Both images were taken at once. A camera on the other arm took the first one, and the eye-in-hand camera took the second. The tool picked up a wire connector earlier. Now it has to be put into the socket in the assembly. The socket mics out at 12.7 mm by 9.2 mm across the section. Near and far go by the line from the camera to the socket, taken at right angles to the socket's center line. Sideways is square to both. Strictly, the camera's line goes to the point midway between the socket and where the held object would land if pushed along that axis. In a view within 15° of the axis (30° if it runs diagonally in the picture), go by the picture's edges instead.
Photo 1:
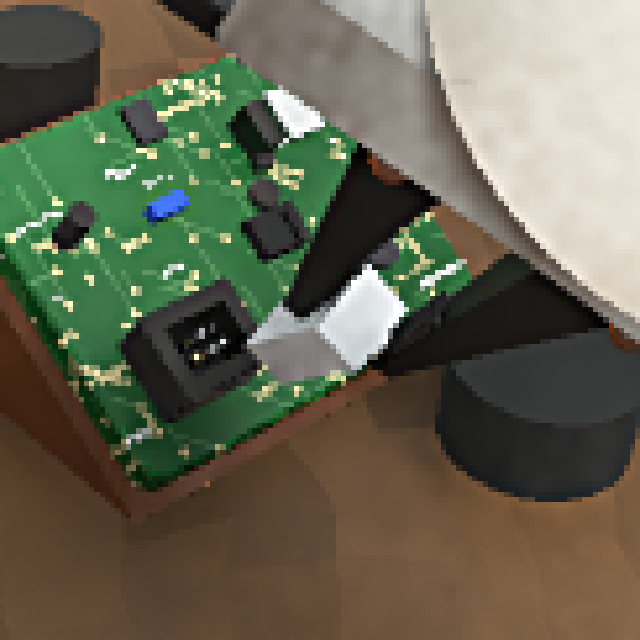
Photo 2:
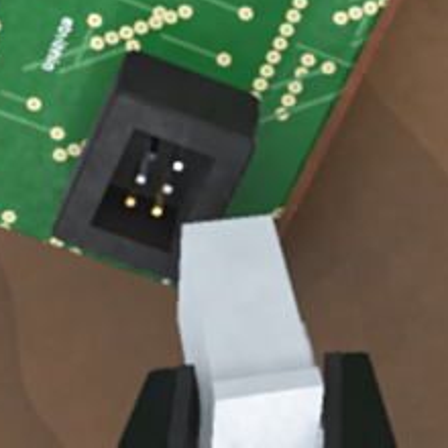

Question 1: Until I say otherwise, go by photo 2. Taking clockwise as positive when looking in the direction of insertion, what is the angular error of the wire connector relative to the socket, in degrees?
-20°
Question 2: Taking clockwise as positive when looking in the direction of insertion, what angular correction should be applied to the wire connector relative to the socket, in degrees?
20°
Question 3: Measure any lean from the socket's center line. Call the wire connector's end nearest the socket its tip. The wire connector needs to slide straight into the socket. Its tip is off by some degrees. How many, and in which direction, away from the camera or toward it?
8 degrees, toward the camera.
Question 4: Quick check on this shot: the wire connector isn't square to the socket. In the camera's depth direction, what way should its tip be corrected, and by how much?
Away from the camera, 8°
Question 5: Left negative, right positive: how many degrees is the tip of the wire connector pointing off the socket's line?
-15°
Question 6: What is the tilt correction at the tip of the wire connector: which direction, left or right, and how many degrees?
Right, 15°
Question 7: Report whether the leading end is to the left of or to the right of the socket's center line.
right
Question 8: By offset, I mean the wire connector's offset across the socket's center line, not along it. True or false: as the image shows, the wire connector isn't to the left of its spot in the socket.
True
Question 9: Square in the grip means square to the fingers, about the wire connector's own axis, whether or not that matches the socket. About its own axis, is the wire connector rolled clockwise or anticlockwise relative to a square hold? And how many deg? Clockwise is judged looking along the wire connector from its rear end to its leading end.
clockwise, 10°
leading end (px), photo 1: (283, 338)
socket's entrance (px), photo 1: (209, 337)
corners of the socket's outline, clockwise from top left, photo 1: (164, 329), (222, 299), (253, 346), (194, 377)
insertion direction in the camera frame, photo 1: [-0.38, 0.32, 0.87]
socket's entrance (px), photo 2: (152, 192)
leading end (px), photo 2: (223, 264)
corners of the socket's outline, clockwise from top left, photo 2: (133, 127), (216, 158), (170, 254), (89, 225)
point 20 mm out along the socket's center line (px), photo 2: (126, 311)
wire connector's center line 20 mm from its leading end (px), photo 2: (260, 431)
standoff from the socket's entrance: 12.8 mm
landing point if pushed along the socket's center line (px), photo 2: (232, 192)
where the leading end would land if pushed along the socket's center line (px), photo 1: (249, 370)
